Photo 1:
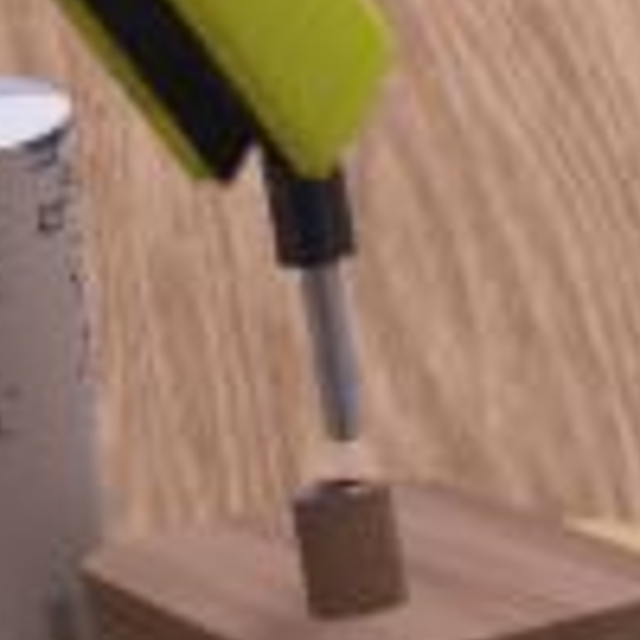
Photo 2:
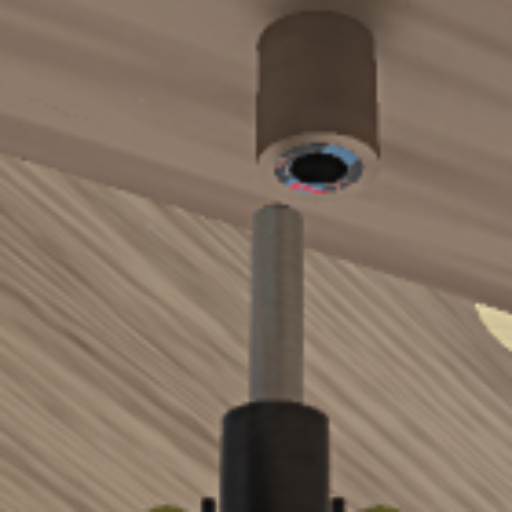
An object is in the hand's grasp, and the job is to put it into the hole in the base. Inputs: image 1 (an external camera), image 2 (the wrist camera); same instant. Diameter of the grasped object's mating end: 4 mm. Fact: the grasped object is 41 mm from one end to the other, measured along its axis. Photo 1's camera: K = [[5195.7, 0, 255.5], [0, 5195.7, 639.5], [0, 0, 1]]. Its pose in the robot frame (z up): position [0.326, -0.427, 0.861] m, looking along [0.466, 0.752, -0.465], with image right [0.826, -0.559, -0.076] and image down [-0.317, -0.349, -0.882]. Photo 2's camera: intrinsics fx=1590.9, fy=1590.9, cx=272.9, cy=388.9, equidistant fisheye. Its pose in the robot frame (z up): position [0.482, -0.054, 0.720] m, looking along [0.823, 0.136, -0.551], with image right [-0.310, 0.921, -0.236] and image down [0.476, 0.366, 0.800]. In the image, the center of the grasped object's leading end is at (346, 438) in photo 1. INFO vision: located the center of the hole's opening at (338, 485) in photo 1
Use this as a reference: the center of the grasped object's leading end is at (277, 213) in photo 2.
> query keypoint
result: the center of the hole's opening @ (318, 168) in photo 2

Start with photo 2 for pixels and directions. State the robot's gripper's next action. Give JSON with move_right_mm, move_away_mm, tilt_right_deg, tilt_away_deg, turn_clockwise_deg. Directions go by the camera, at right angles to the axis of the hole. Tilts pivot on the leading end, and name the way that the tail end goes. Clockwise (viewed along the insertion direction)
{"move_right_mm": 3.3, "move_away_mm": 1.4, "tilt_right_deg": 0, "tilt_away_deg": 0, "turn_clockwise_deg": 0}
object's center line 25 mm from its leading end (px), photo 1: (305, 187)
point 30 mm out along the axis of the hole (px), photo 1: (287, 187)
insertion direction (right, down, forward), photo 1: [0.17, 0.96, 0.21]
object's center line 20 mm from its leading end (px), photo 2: (275, 449)
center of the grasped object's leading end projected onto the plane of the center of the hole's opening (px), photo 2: (277, 158)
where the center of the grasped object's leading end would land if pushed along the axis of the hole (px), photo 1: (355, 488)
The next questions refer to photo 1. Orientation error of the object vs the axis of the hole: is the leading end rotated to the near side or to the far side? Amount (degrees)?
far side, 0.3°
